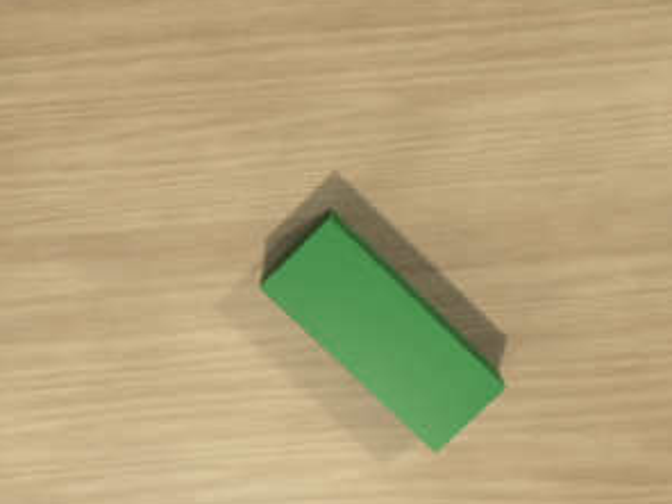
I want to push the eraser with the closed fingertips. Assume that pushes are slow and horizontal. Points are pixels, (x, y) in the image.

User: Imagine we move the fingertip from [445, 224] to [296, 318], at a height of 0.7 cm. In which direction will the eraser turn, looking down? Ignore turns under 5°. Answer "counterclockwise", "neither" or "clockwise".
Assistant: counterclockwise
